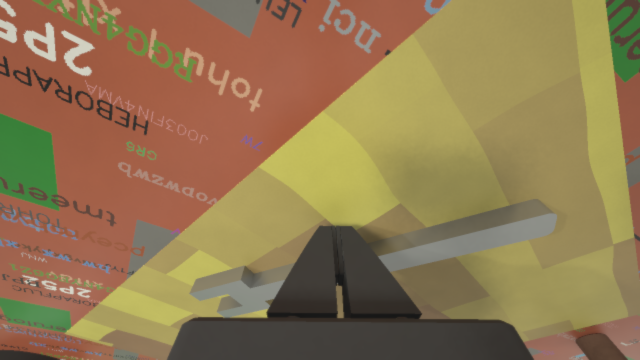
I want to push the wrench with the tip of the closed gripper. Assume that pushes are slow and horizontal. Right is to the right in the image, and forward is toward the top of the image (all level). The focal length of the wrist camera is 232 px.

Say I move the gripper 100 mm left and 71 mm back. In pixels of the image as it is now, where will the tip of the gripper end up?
(193, 297)

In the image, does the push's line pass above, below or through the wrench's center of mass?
Above it

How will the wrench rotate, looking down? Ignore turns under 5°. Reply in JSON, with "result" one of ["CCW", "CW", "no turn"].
{"result": "CCW"}

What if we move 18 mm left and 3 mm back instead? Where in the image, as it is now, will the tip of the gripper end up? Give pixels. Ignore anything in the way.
(303, 235)
